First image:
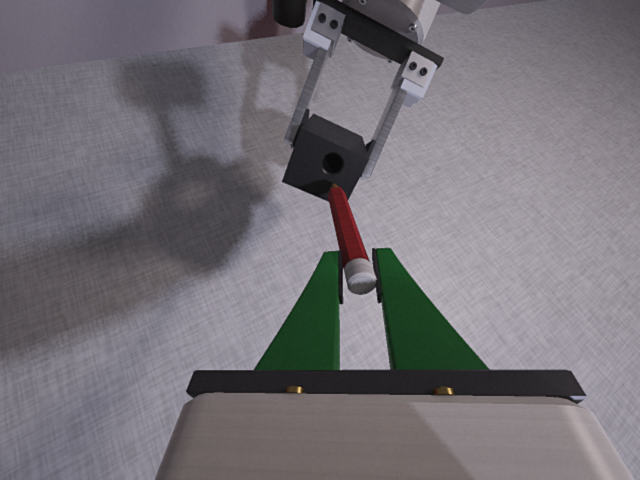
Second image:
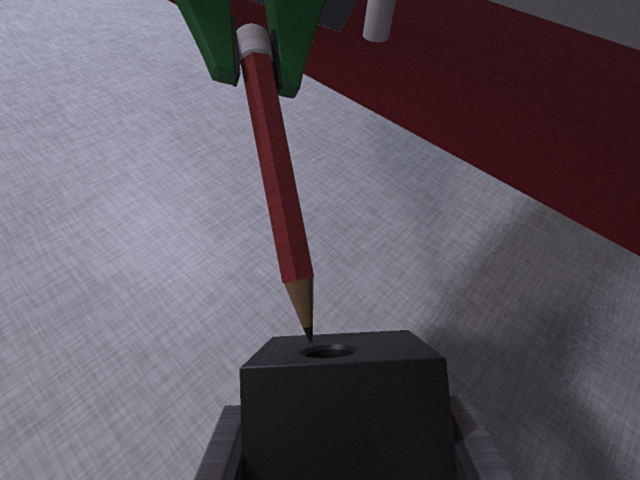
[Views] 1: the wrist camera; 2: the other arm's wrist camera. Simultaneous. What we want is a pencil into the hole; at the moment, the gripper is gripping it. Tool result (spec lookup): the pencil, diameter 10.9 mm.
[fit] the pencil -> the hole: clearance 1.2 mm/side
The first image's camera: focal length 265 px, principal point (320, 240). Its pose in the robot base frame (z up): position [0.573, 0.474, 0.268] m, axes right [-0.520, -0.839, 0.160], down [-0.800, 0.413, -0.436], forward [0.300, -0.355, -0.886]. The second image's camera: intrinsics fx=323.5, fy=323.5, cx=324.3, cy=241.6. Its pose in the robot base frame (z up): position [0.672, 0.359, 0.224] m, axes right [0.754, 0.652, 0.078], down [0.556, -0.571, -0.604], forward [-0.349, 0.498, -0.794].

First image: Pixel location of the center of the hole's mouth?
(332, 163)
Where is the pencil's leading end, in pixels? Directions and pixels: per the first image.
(333, 183)
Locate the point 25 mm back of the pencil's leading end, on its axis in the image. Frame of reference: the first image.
(337, 198)
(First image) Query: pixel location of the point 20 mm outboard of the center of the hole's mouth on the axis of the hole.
(330, 173)
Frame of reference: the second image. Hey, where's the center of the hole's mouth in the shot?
(329, 350)
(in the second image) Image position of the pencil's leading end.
(310, 341)
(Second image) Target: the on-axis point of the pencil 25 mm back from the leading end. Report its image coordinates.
(294, 260)
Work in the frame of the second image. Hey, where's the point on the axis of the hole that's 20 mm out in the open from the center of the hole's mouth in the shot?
(325, 275)
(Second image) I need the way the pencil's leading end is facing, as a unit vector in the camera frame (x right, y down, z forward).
[0.20, 0.98, -0.08]
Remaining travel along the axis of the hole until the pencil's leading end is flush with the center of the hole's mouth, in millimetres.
0.2 mm
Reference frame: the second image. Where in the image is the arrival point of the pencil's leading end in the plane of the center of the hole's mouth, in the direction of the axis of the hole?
(310, 342)
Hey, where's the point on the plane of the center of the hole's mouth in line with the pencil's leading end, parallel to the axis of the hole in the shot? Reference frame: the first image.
(333, 183)
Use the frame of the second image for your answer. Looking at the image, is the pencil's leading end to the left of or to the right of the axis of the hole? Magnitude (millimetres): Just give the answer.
5.1 mm left
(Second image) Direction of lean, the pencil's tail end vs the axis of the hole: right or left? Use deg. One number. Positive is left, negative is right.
8
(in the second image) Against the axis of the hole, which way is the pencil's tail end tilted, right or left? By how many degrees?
8° left
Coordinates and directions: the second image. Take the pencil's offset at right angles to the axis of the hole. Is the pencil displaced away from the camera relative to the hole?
Yes
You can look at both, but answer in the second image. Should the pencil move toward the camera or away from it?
toward
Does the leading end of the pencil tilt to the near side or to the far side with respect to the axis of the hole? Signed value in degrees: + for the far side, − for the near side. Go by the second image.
1
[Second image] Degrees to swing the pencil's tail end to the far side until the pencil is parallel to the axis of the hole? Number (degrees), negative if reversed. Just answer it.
1
